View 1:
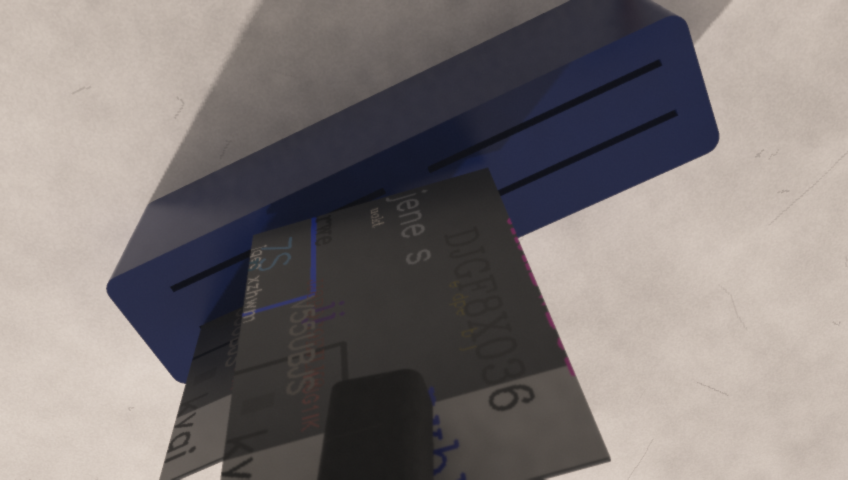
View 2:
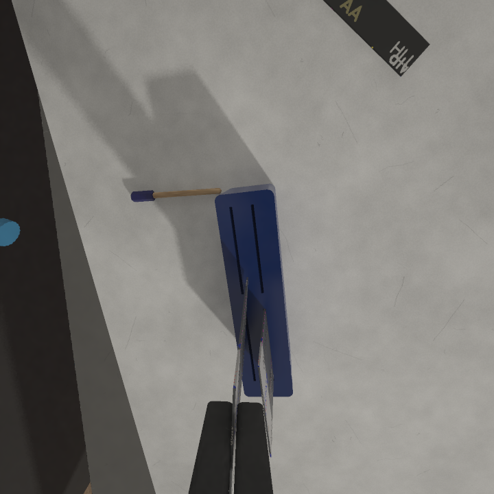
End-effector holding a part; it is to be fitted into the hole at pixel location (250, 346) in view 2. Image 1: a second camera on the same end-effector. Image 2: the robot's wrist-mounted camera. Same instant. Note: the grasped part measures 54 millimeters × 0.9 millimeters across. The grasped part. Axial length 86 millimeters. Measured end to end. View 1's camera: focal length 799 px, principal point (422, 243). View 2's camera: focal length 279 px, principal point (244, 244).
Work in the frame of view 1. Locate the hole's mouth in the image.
(276, 241)

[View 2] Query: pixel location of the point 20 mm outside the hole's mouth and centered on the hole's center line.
(246, 368)

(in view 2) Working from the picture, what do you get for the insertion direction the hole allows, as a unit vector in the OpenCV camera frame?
[0.12, -0.28, 0.95]

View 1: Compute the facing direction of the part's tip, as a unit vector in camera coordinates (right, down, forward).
[-0.11, -0.51, 0.85]

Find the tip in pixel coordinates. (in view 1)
(370, 202)

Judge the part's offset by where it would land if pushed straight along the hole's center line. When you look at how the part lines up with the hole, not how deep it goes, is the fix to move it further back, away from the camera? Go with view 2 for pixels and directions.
Yes

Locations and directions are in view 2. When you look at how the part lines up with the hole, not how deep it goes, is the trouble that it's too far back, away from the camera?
No

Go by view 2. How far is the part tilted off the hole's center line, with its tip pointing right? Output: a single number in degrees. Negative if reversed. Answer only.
-3

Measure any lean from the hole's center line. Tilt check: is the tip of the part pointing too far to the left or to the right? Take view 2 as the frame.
left

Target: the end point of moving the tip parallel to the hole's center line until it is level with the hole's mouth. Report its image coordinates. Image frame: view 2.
(245, 314)

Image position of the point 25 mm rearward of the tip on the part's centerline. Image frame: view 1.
(377, 263)

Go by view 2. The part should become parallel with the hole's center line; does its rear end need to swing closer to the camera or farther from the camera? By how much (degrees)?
1° farther

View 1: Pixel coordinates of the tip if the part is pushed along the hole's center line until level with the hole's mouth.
(370, 198)

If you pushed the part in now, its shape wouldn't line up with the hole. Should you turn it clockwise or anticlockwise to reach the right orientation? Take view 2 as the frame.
Turn it anticlockwise.

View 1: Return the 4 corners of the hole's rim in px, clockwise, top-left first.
(172, 285), (380, 188), (383, 194), (176, 291)

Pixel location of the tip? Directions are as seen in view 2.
(245, 316)

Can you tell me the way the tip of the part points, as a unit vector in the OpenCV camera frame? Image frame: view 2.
[0.06, -0.28, 0.96]

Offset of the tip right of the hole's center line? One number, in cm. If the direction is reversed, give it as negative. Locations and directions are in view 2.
-0.6

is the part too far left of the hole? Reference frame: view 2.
yes

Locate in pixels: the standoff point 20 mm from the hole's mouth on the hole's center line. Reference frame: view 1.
(269, 286)

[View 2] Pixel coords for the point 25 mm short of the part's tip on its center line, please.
(243, 341)

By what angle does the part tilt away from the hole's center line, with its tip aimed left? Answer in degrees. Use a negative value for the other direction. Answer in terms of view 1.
2

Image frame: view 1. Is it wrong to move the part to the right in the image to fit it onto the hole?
Yes
